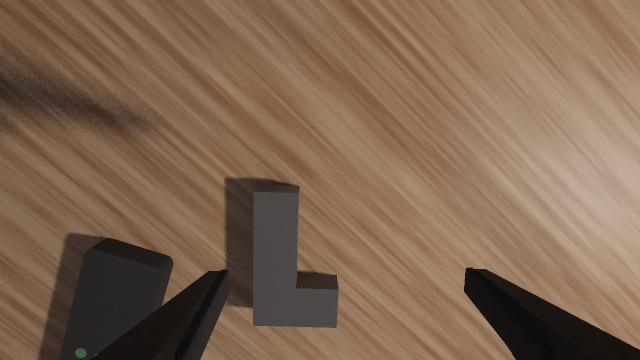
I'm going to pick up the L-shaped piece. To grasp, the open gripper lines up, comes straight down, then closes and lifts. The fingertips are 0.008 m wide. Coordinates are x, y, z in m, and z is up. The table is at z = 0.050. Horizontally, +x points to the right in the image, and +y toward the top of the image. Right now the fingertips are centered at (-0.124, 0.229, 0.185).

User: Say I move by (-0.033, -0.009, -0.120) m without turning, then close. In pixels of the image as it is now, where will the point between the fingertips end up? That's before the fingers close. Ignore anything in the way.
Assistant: (276, 204)

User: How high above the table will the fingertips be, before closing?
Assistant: 0.015 m

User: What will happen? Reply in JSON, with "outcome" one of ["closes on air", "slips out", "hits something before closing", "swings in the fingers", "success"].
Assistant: {"outcome": "success"}
